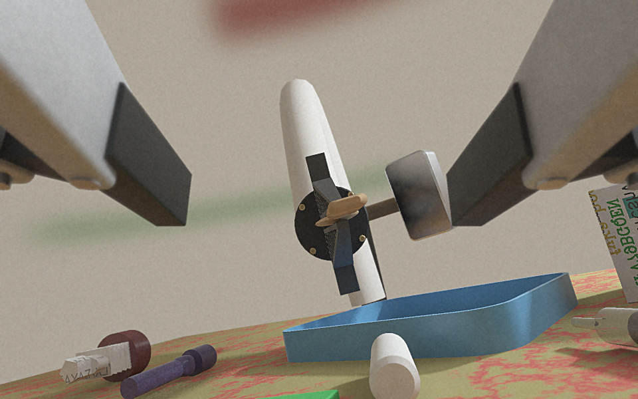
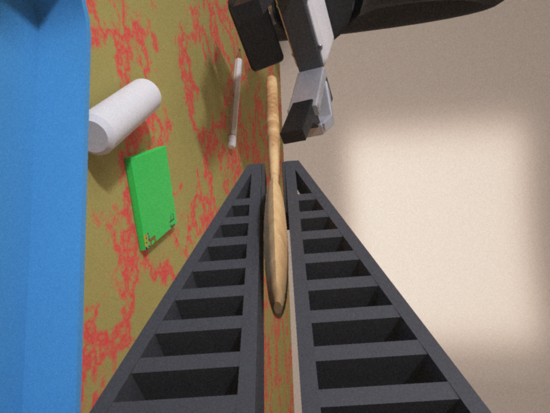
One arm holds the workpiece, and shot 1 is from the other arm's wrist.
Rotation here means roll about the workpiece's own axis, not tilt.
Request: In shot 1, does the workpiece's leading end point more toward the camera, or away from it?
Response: Toward
